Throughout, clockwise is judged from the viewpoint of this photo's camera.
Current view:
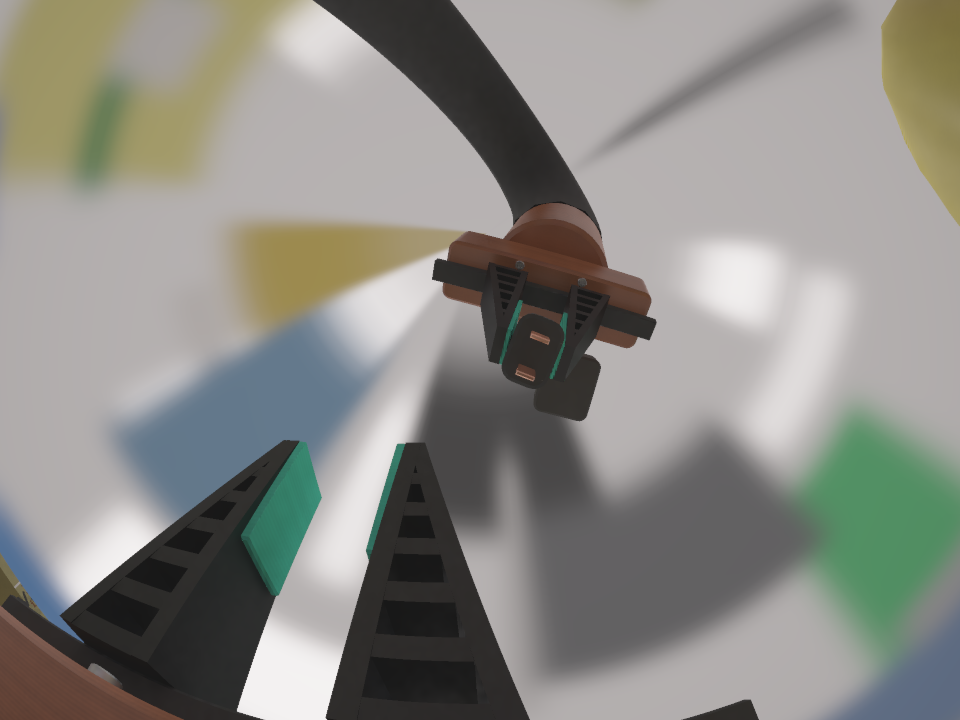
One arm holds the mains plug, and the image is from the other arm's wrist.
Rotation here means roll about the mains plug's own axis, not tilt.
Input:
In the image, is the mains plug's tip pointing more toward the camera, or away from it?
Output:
Toward
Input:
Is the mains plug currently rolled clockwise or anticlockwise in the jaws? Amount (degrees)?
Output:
Clockwise, 6 degrees
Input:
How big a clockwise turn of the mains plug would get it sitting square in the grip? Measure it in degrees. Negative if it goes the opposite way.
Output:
-6
